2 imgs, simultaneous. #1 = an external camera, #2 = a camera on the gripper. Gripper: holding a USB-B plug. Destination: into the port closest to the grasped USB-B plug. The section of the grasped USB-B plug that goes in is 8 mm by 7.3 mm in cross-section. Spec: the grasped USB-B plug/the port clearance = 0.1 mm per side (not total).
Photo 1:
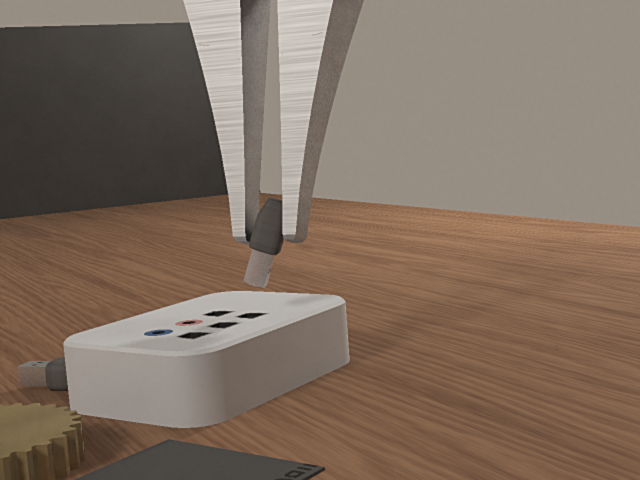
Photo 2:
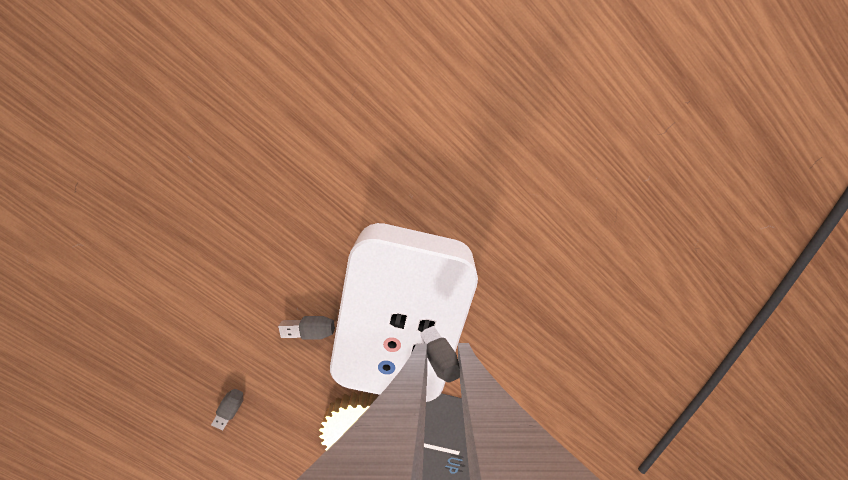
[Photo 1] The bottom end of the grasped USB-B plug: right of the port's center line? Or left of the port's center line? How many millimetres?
2.3 mm right

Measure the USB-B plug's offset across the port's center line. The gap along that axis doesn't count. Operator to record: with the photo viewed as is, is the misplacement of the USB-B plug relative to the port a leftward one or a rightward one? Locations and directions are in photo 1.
Rightward

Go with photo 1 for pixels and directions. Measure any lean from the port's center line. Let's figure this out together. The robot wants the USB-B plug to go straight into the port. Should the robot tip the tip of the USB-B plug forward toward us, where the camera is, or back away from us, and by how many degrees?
Forward toward us, 3 degrees.

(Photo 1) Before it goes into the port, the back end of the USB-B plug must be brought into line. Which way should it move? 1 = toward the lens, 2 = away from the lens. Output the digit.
2

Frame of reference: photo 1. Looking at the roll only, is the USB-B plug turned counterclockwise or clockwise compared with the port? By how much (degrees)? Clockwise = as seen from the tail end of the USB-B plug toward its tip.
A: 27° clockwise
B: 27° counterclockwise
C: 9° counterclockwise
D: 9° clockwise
B

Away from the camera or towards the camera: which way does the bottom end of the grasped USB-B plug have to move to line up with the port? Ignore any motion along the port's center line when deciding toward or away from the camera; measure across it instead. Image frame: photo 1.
towards

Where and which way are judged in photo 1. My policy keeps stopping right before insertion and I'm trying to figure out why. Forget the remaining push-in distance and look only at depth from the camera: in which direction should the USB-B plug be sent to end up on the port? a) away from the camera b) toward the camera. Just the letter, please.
b

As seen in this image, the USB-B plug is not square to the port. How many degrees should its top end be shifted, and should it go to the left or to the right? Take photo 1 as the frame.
20 degrees, to the left

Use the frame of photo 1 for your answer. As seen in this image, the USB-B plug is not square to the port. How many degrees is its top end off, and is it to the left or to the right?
20 degrees, to the right

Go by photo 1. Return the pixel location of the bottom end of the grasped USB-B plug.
(254, 283)

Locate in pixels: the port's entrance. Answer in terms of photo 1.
(250, 315)

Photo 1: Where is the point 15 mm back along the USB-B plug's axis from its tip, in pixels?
(266, 241)

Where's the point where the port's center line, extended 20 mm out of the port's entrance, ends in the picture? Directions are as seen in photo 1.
(245, 256)

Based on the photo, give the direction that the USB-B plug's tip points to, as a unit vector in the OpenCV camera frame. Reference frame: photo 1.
[-0.27, 0.95, 0.15]

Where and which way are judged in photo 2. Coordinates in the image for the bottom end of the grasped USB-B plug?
(428, 335)

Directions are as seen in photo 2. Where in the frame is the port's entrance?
(426, 326)

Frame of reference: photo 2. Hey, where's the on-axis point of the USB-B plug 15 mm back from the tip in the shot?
(439, 353)

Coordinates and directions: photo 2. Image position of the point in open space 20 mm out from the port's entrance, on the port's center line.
(425, 353)

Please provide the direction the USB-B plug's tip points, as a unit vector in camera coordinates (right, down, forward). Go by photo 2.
[-0.30, -0.26, 0.92]

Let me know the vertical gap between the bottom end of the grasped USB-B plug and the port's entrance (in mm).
10.4

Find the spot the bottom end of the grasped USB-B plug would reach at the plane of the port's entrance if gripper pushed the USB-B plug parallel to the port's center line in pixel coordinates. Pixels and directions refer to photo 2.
(428, 322)

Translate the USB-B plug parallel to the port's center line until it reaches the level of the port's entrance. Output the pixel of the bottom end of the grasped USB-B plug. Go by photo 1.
(257, 313)

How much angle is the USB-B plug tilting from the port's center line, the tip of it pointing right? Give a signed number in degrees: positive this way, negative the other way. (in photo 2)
-19

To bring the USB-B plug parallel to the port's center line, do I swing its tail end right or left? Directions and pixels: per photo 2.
left
